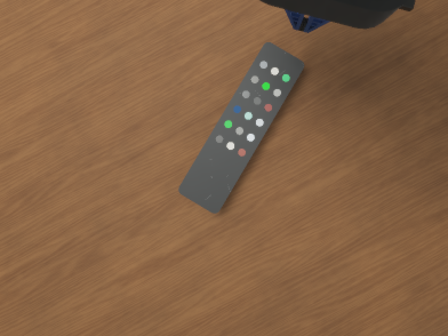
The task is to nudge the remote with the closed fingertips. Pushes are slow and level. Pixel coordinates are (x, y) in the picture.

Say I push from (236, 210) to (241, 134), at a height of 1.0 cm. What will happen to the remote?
It slides, and turns clockwise by about 15° (seen from above).
